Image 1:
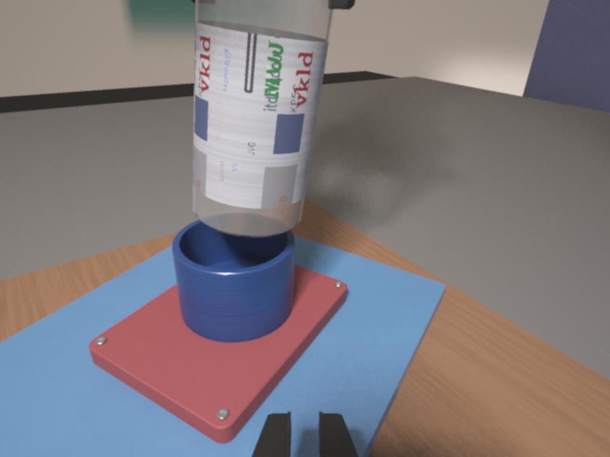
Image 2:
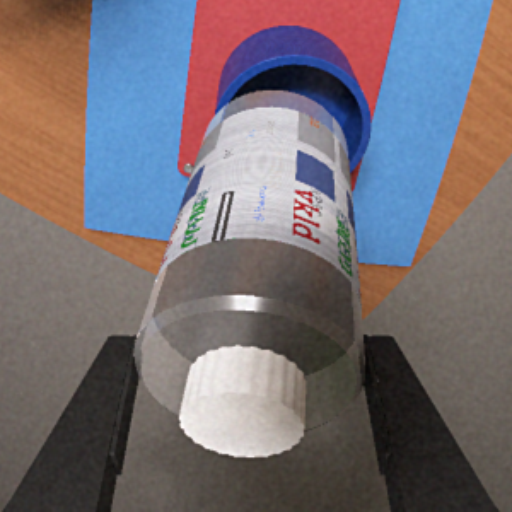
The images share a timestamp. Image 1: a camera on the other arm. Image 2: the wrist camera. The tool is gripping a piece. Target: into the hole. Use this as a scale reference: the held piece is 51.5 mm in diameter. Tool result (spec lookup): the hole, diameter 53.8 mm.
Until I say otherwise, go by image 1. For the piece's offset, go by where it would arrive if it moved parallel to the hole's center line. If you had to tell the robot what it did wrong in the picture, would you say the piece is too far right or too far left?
I'd say it's too far right.

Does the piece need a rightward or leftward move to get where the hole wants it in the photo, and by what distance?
Leftward, 7.1 mm

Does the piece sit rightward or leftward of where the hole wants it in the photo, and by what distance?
Rightward, 7.1 mm

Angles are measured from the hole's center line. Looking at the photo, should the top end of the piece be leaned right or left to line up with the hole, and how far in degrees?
Left, 6°

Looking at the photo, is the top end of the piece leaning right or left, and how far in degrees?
Right, 6°

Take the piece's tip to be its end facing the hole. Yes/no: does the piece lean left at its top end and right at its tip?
no

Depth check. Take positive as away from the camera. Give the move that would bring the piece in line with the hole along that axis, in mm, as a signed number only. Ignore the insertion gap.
+2.9
